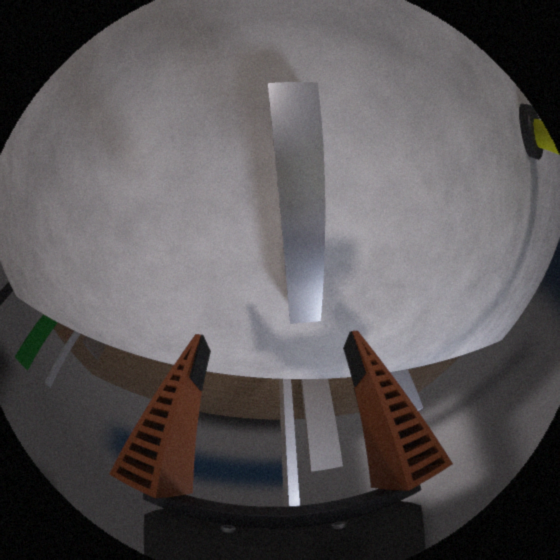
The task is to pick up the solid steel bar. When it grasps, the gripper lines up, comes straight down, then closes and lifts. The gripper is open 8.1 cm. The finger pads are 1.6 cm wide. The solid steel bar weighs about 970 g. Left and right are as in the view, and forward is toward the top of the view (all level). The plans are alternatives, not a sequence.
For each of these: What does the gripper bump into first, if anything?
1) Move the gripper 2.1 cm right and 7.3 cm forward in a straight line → Nothing
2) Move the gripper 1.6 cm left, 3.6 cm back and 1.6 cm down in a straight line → Nothing
